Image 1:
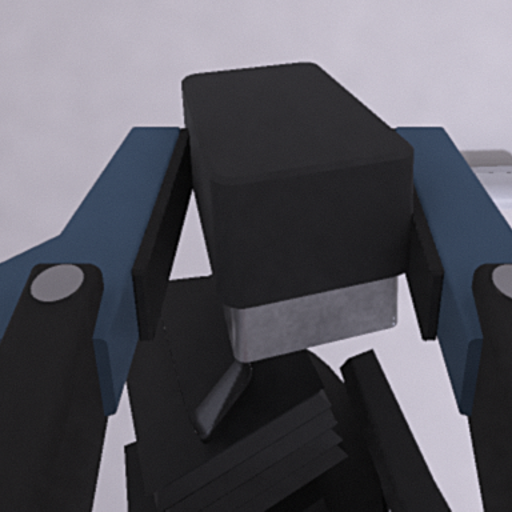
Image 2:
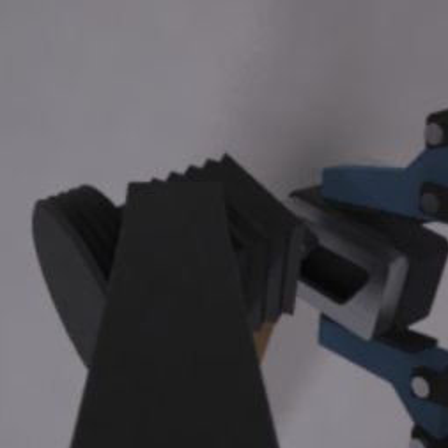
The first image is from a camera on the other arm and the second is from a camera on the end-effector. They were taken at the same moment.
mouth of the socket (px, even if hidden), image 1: (283, 255)
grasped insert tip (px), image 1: (197, 325)
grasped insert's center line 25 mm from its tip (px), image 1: (239, 414)
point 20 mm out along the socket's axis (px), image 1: (287, 366)
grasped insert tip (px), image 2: (283, 222)
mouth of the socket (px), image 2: (318, 268)
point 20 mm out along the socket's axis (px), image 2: (263, 288)
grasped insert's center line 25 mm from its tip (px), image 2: (191, 260)
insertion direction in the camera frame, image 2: [0.75, -0.15, 0.65]
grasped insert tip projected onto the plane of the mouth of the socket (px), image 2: (317, 213)
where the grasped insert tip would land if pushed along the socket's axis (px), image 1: (191, 256)

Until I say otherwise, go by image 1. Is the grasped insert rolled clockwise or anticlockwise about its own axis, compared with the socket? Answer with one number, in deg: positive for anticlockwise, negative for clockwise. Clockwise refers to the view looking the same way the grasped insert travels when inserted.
-7

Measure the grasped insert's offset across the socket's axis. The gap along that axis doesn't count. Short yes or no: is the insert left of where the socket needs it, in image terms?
Yes

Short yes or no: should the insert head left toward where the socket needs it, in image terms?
No

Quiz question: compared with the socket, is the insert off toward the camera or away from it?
Away from it

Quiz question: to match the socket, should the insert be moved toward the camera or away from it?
Toward it

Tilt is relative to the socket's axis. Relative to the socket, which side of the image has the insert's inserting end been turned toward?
Left

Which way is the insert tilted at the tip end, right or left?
Left

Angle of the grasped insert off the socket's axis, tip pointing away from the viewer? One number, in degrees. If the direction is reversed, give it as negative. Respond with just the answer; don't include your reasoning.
-13

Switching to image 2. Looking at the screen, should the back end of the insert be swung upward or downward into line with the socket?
upward

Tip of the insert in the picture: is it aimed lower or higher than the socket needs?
higher

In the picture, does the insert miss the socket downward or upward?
It misses upward in the picture.

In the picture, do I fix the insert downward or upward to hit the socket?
Fix it downward in the picture.
